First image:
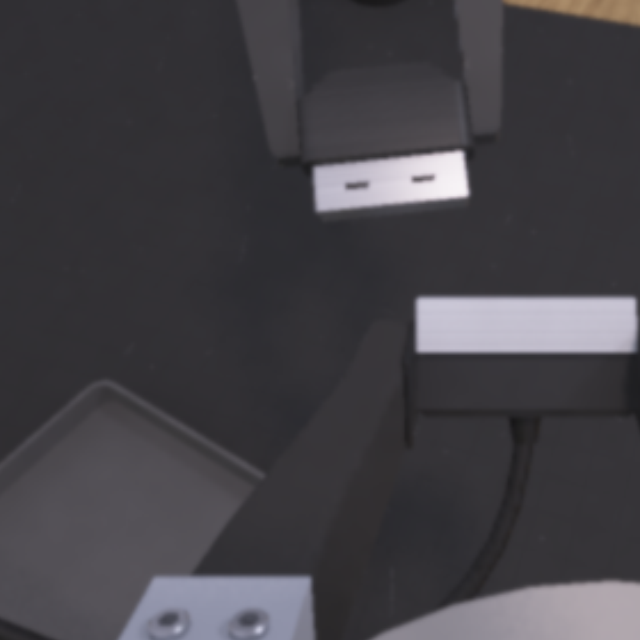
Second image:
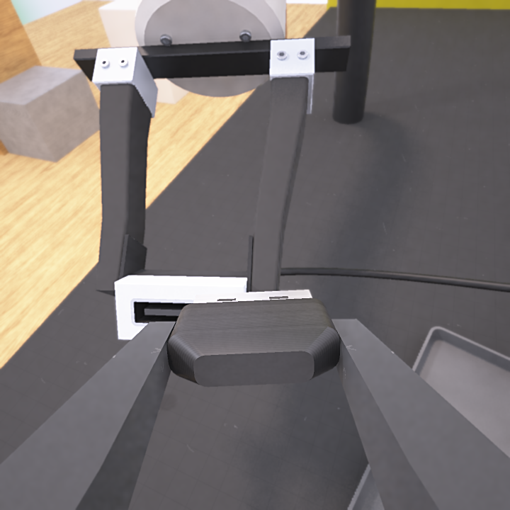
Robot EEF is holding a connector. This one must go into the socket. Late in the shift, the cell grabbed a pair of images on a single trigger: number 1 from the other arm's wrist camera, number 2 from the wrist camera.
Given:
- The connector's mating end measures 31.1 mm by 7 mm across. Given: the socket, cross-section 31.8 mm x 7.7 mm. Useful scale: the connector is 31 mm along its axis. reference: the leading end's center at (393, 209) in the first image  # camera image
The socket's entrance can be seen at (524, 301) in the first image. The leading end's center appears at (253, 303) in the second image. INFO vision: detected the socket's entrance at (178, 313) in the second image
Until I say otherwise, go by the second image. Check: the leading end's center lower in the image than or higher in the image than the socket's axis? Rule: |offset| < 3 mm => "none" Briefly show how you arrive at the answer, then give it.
Leading end at (253, 303), socket at (178, 313)
Gap along the axis ≈ 18.5 mm
Pushed straight in, it lands at (259, 286)
Its miss has a component of 29.5 px toward the top of the picture
Scale that way ≈ 2.9 px/mm
Offset = 29.5 / 2.9 = 10.2 mm
Final answer: higher
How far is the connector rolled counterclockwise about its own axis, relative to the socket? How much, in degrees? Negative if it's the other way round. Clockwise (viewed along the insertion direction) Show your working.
Across its leading end, its midline runs from (197, 306) to (309, 301)
Matched to the socket, that would run from (196, 304) to (309, 302)
So it's rolled about 2° counterclockwise
Final answer: 2
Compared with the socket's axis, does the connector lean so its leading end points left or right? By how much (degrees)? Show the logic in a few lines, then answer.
Leading end at (253, 303)
30 mm back along its center line: (253, 365)
If it were straight, that would be at (235, 348)
The difference has a component of 18.2 px right
At about 5.01 px/mm, that's 18.2 / 5.01 = 3.6 mm
Its rear end leans asin(3.6 / 30) = 7° that way, so its leading end points left
Final answer: 7 degrees left
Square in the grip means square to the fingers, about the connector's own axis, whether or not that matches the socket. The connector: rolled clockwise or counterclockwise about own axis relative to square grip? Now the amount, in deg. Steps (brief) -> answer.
Across its leading end, its midline runs from (197, 306) to (309, 301)
Square in the fingers, that would run from (196, 304) to (309, 302)
So it's rolled about 2° counterclockwise
Final answer: 2 degrees counterclockwise
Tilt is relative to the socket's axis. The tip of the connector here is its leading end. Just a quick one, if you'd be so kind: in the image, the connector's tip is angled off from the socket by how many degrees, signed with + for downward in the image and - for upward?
-7°
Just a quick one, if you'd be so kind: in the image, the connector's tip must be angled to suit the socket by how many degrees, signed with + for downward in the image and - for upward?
+7°
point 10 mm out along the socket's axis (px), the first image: (523, 255)
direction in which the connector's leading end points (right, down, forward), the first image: [0.12, 0.95, -0.27]
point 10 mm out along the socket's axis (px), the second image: (168, 323)
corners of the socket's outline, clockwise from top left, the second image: (133, 301), (225, 304), (225, 326), (134, 322)
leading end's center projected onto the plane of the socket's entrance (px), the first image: (392, 297)
